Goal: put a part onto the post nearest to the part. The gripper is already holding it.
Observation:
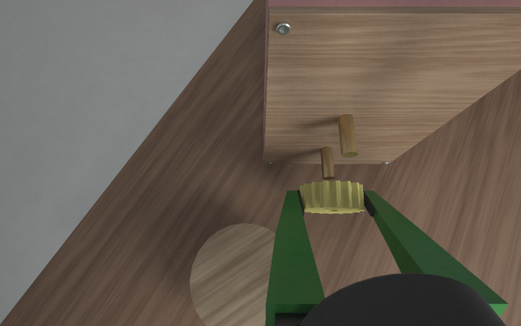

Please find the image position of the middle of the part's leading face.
(330, 187)
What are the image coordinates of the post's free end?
(328, 178)
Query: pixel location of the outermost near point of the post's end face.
(328, 176)
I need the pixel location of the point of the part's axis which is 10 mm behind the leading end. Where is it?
(331, 200)
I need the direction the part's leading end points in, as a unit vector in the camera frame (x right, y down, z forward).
[0.03, -0.96, 0.28]
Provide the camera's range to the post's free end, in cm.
21.6 cm
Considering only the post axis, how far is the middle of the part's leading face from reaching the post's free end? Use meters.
0.0076 m
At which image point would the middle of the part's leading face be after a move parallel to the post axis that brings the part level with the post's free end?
(329, 177)
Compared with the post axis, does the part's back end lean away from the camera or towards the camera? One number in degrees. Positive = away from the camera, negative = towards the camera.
2
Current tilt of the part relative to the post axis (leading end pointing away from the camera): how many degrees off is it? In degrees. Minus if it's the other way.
-2
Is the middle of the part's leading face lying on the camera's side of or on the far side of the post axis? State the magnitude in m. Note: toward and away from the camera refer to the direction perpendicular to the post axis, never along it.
Hard to tell from this view: probably between 0.0130 m to the camera's side and 0.0000 m. I'd look again from closer, or from another side.
